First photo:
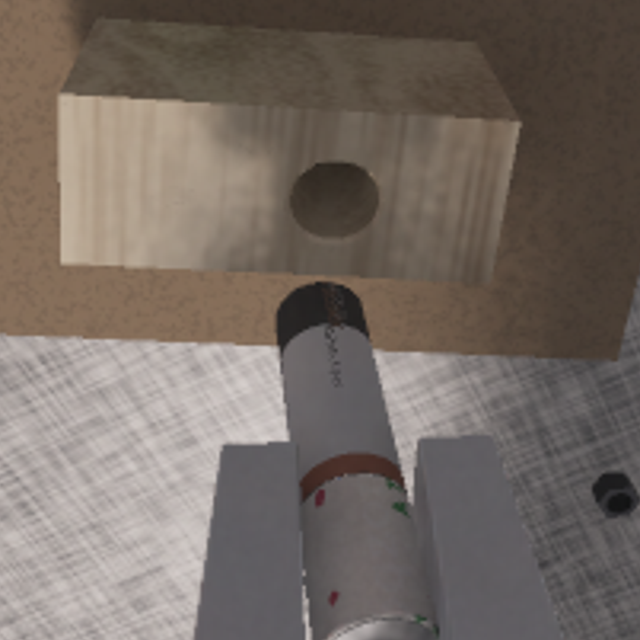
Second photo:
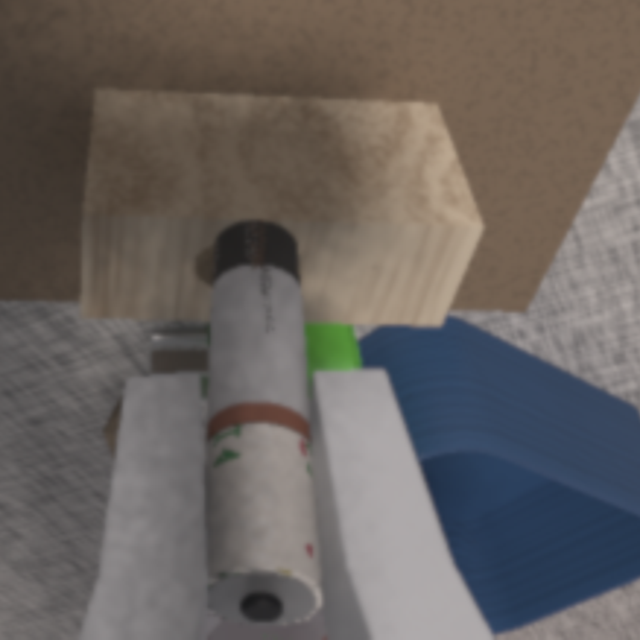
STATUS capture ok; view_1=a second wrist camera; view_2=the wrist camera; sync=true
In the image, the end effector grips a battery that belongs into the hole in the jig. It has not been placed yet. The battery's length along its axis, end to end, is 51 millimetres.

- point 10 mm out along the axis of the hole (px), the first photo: (339,241)
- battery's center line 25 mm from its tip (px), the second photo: (258,391)
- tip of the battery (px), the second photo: (255,247)
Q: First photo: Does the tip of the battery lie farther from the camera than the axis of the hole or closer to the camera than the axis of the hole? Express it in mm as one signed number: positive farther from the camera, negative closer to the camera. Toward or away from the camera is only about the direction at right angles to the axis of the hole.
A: 15.7
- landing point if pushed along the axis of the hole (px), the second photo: (252,212)
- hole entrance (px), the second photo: (233,268)
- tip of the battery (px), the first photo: (318,315)
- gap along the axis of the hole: 7.1 mm
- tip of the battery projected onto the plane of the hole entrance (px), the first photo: (316,285)
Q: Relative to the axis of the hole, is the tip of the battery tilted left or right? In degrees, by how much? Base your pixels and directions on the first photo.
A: 4° left
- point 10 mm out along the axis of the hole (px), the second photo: (236,319)
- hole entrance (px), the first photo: (334,203)
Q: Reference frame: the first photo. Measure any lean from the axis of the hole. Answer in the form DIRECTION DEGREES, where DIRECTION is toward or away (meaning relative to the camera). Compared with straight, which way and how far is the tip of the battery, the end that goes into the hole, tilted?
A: toward 4
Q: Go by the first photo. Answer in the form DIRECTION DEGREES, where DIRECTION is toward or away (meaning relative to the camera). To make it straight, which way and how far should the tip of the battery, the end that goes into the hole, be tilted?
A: away 4
